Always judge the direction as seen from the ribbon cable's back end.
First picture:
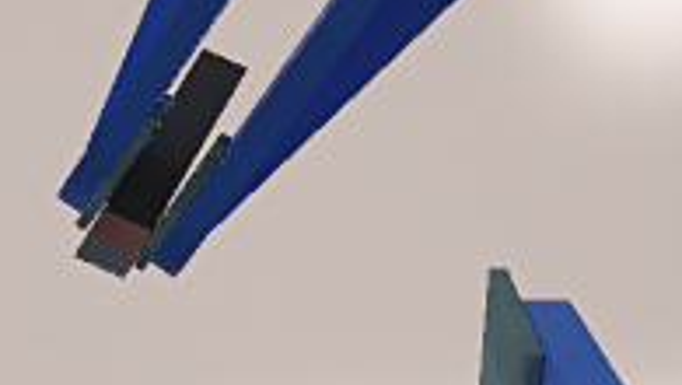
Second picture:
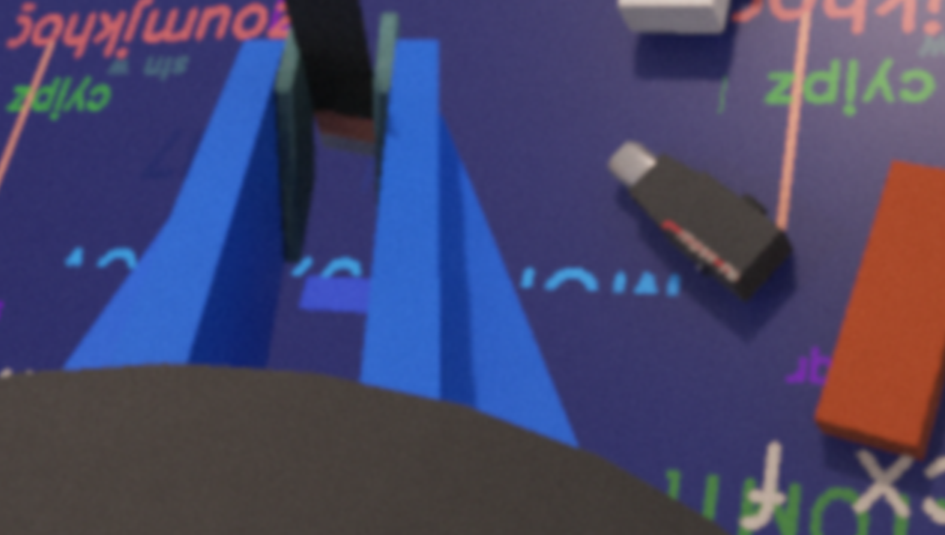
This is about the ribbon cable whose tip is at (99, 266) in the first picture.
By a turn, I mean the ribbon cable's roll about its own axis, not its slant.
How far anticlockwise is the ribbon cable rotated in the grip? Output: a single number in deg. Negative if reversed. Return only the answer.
-12.5
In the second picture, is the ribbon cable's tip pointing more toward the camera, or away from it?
Away
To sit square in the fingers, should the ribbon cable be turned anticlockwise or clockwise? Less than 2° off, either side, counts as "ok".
Anticlockwise
